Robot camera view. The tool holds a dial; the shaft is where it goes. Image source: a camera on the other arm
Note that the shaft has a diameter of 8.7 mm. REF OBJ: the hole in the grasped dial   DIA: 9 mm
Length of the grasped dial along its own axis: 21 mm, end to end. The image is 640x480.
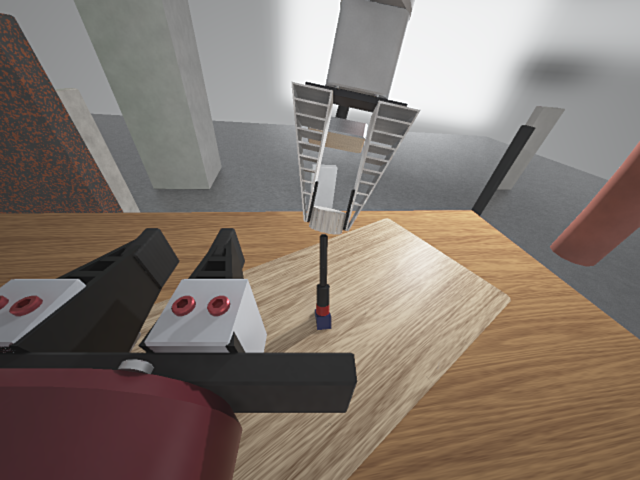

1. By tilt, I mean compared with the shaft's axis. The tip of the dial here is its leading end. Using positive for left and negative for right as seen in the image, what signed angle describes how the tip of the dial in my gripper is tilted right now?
12°

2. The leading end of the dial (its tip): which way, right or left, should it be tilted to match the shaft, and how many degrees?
Right, 12°

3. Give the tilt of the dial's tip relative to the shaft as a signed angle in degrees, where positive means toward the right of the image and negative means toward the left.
-12°
